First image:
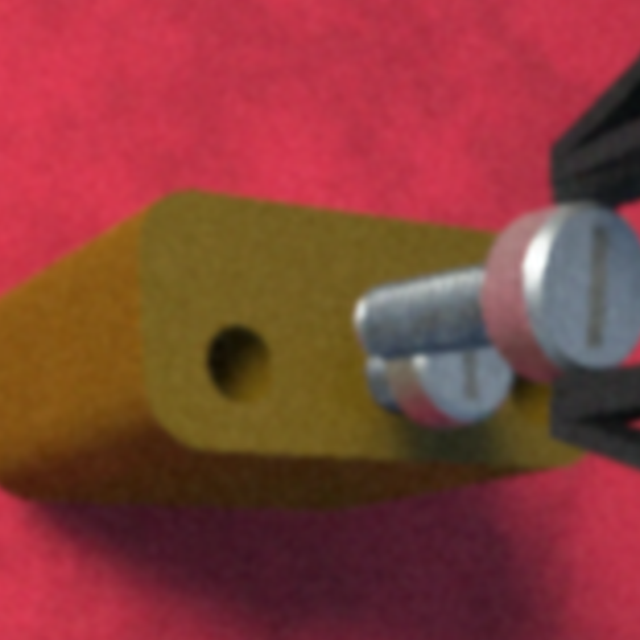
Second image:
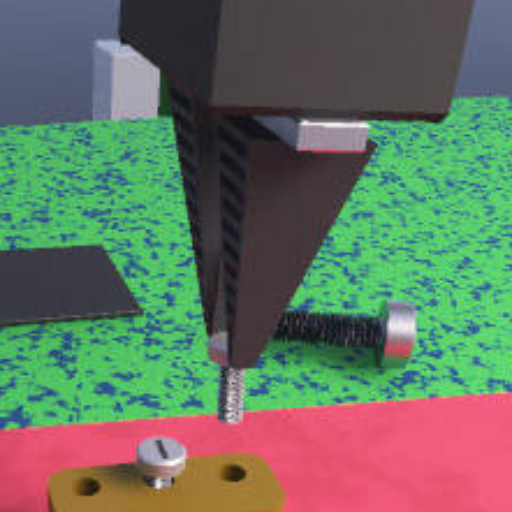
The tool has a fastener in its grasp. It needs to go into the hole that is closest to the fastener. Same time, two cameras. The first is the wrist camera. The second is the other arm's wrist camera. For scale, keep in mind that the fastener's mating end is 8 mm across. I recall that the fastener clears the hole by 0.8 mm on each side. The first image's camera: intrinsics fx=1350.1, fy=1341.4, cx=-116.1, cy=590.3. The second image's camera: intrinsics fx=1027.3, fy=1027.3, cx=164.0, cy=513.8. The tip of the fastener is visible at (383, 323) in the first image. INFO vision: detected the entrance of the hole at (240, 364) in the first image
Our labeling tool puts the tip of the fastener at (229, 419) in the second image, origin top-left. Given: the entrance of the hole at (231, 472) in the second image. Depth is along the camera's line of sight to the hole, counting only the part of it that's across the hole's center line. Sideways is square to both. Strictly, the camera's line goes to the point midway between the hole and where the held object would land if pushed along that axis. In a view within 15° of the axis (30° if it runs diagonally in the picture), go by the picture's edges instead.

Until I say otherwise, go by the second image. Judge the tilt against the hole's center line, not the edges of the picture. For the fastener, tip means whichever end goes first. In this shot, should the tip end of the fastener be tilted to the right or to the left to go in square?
It should be tilted to the left.
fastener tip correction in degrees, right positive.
-3
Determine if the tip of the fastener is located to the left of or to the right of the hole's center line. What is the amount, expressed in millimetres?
3 mm left
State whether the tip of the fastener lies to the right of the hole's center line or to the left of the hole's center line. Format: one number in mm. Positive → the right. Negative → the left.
-3
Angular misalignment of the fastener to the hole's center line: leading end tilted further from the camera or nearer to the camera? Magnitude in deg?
7° nearer
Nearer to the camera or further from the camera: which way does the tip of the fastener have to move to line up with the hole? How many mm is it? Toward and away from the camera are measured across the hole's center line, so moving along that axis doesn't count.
1 mm further
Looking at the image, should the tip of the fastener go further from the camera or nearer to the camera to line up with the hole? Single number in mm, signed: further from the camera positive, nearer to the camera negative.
1
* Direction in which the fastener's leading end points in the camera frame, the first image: [-0.39, -0.06, 0.92]
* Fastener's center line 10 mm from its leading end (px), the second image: (231, 388)
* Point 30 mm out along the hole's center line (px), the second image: (241, 390)
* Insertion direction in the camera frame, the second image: [-0.07, 0.79, 0.61]
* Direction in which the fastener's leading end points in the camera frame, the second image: [-0.02, 0.87, 0.50]
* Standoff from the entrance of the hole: 20 mm
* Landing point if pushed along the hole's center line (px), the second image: (222, 473)
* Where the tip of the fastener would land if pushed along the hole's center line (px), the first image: (260, 368)
